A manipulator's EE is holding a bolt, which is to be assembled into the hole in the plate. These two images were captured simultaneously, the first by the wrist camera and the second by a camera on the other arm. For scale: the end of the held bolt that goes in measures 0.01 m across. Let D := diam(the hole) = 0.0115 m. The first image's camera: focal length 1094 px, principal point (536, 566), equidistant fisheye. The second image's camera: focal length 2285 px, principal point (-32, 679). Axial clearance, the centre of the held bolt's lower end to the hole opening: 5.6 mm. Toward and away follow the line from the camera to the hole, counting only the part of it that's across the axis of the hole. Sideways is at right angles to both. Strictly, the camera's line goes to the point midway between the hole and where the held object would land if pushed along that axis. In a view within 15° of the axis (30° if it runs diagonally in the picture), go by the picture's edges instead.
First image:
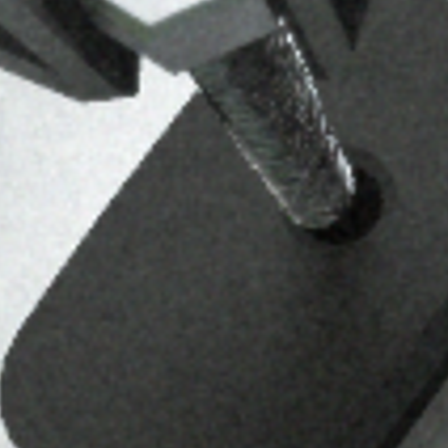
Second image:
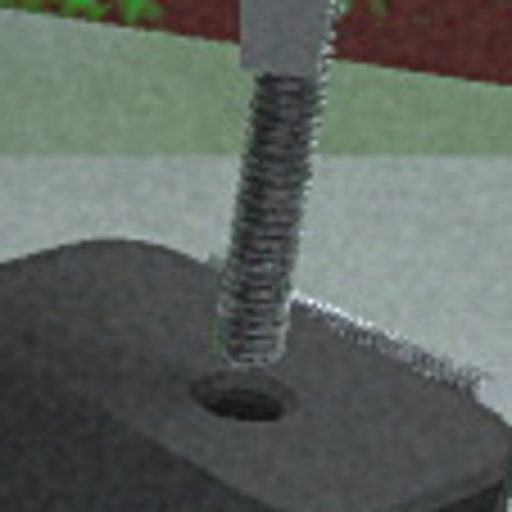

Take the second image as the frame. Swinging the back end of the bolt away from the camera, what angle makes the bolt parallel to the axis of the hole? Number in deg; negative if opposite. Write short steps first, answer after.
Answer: If it were straight, the bolt would be seen about 65° from end-on
It's seen about 65° from end-on
Its back end leans 65 - 65 = 0°
=> 0

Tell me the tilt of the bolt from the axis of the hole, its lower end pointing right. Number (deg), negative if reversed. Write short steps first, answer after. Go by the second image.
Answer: Lower end at (246, 353)
30 mm back along its center line: (279, 145)
If it were straight, that would be at (277, 145)
The difference has a component of 2.2 px right
At about 7.7 px/mm, that's 2.2 / 7.7 = 0.3 mm
Its back end leans asin(0.3 / 30) = 1° that way, so its lower end points left
=> -1

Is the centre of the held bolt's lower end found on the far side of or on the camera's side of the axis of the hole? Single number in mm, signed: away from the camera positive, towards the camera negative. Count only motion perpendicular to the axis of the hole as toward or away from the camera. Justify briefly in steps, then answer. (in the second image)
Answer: The second image: lower end at (246, 353), hole at (244, 396)
The first image: lower end at (317, 192), hole at (338, 199)
Let g be the gap along the axis, d the offset away from the second image's camera, and s the offset to the right in the second image
s ≈ -0.6 mm
In the second image it looks 5.8 mm out along the axis: 0.9 g + 0.44 d = 5.8
In the first image it looks -1.8 mm across the axis (right is positive): -0.92 d + 0.4 s = -1.8
Solving: g = 5.6 mm, d = 1.7 mm
=> 1.7
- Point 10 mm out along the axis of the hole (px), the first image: (324, 174)
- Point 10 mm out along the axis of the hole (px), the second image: (254, 330)
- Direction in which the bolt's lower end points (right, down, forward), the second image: [-0.08, 0.83, 0.56]
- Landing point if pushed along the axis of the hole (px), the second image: (241, 389)
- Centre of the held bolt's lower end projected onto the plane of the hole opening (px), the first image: (325, 205)
